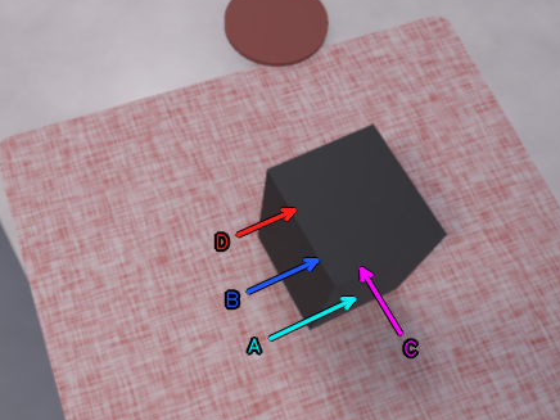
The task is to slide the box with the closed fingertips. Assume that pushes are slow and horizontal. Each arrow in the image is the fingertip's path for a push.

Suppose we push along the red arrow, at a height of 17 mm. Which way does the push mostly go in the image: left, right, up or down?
right

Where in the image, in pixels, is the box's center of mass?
(338, 235)

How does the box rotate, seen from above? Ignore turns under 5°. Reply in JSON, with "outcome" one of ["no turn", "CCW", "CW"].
{"outcome": "CW"}
